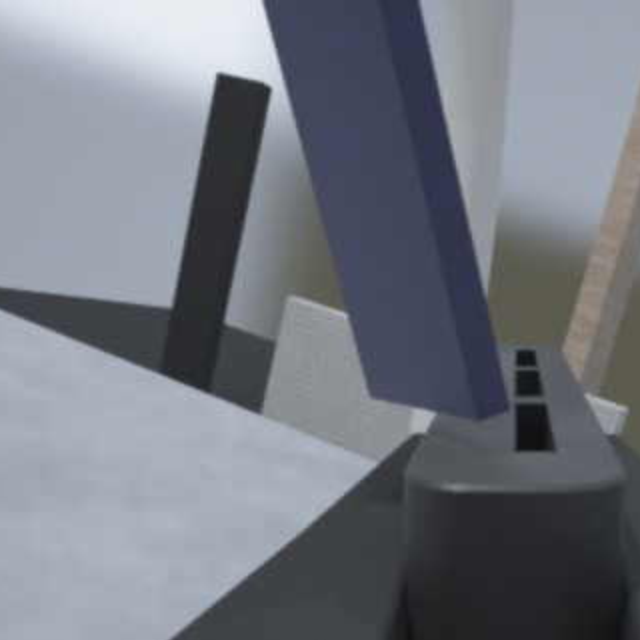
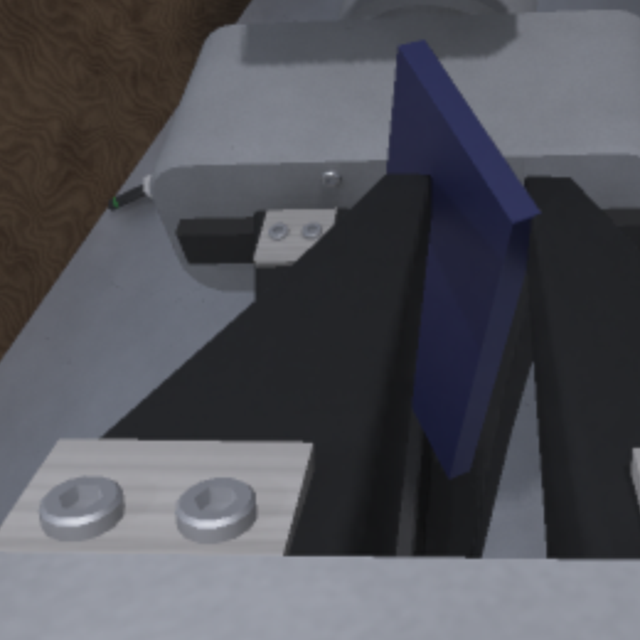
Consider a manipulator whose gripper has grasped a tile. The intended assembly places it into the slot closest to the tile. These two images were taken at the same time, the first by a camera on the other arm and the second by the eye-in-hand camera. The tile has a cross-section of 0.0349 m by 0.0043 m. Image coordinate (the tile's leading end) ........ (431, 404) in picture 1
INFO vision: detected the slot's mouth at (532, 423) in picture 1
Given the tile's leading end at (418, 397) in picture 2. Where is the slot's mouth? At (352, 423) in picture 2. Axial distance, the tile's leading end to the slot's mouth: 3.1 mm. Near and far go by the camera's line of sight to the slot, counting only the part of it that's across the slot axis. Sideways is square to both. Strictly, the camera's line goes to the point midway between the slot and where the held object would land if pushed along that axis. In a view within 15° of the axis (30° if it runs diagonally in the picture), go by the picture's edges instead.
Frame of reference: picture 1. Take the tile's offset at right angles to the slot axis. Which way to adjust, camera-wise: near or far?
Far.
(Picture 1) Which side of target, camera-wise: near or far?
Near.
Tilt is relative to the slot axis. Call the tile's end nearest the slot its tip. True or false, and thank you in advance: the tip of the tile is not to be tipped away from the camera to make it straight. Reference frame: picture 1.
True
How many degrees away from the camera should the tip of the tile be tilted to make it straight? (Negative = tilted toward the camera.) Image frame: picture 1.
-2.4°
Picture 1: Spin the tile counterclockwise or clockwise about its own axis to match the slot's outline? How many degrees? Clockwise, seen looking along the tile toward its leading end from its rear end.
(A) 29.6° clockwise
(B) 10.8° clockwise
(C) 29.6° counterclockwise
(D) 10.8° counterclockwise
A
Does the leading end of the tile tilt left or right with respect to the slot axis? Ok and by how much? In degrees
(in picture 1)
right, 12.7°
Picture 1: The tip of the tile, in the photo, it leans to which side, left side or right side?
right
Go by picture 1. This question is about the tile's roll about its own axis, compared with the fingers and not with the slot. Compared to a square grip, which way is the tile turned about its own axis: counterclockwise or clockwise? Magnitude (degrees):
counterclockwise, 28.1°
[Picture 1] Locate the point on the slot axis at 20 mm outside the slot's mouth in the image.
(534, 269)
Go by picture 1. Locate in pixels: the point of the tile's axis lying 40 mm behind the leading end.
(347, 68)
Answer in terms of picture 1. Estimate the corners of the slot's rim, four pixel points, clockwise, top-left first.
(514, 402), (546, 402), (556, 452), (514, 452)
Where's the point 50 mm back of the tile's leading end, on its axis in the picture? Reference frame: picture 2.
(446, 238)
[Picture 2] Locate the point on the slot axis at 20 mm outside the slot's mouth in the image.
(330, 374)
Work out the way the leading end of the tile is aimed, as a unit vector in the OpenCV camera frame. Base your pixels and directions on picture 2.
[-0.14, 0.62, 0.77]
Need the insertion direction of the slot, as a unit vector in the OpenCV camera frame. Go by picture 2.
[0.08, 0.59, 0.80]
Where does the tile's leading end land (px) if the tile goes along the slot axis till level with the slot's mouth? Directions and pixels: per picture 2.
(420, 405)
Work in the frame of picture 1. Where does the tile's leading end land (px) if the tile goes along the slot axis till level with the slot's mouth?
(431, 428)
